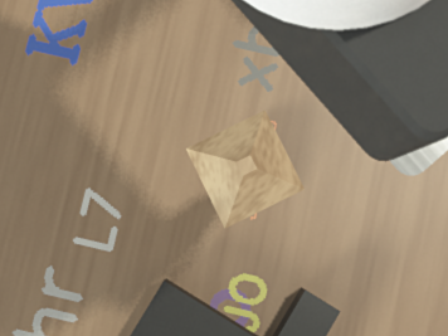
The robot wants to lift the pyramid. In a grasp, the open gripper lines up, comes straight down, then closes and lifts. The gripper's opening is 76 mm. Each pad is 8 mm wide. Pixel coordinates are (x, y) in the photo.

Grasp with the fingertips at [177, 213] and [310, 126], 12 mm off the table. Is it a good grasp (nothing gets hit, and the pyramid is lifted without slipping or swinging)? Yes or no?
No
